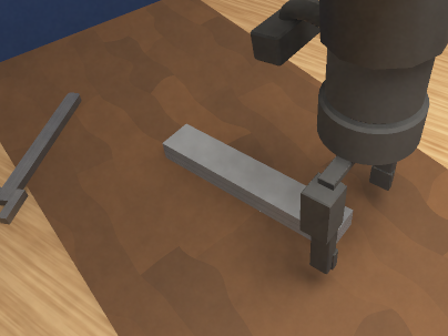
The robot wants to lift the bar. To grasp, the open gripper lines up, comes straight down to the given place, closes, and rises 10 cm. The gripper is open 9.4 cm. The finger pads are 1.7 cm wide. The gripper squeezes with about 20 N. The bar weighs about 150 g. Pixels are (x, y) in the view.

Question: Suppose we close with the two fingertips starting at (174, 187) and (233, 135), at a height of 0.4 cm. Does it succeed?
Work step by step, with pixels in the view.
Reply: Way in: clear.
The fingers overlap it by 1.8 cm from their tips.
Width at the pads: 3.7 cm
Once gripped, the pads press on it head-on.
Weight: about 150 g
Center of mass: (251, 181), 6.4 cm horizontally from the middle of where it's gripped
The pads can hold that.
Answer: Yes
